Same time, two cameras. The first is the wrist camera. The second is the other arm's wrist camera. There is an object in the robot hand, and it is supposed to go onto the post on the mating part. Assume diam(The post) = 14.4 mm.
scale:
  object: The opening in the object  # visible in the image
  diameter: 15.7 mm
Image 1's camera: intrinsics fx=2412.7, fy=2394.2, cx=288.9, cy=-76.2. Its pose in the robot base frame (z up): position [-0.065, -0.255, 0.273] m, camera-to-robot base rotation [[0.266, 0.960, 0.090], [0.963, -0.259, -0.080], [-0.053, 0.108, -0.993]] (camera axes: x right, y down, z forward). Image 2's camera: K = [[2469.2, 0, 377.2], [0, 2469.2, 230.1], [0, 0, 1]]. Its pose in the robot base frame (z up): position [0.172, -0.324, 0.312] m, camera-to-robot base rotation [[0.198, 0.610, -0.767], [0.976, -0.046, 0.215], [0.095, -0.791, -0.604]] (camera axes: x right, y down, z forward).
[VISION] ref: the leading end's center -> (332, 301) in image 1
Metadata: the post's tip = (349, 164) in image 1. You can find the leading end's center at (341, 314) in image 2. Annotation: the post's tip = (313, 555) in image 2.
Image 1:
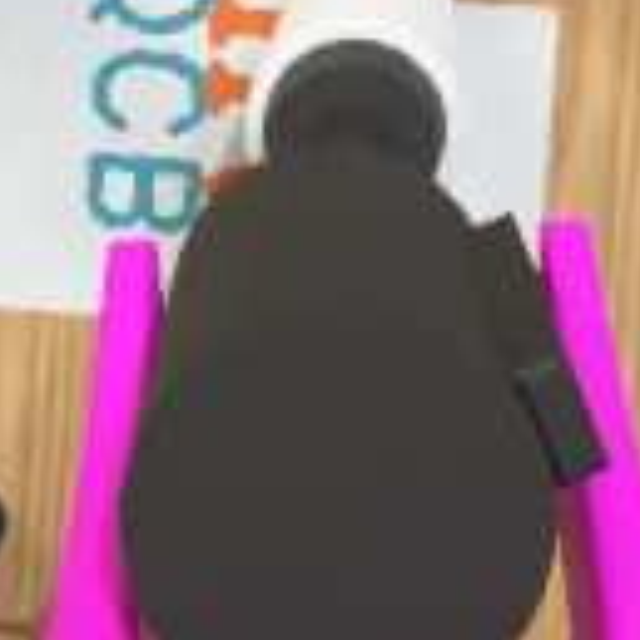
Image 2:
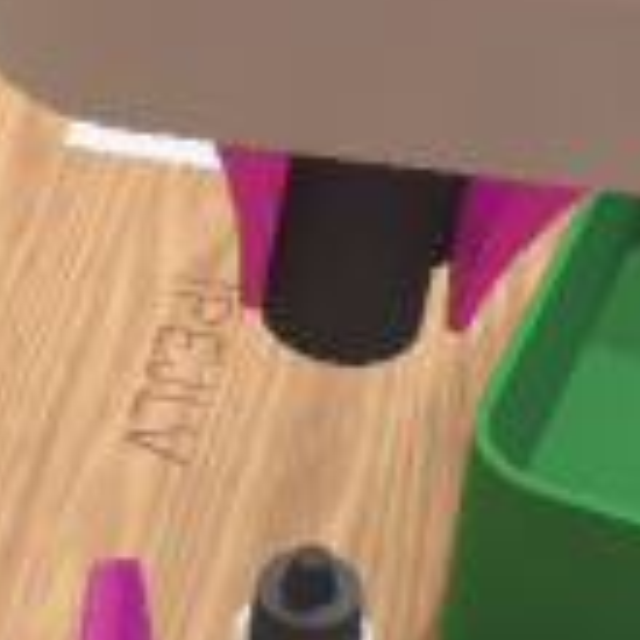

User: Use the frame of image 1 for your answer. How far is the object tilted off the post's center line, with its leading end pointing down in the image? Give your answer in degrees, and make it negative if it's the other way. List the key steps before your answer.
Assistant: Leading end at (332, 301)
30 mm back along its center line: (336, 474)
If it were straight, that would be at (308, 479)
The difference has a component of 4.7 px up in the image
At about 21.79 px/mm, that's 4.7 / 21.79 = 0.2 mm
Its tail end leans asin(0.2 / 30) = 0° that way
So: 0
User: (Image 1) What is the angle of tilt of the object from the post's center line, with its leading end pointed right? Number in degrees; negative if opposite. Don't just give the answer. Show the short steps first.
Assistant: Leading end at (332, 301)
30 mm back along its center line: (336, 474)
If it were straight, that would be at (308, 479)
The difference has a component of 27.8 px right
At about 22.64 px/mm, that's 27.8 / 22.64 = 1.2 mm
Its tail end leans asin(1.2 / 30) = 2° that way, so its leading end points left
So: -2
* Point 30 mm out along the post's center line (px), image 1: (335, 268)
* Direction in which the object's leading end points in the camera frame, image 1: [0.01, -0.10, 0.99]
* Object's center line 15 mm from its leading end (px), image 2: (359, 206)
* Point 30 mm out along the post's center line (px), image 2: (334, 365)
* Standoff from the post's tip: 37.5 mm
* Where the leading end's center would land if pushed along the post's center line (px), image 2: (314, 555)
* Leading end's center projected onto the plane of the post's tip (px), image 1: (351, 164)
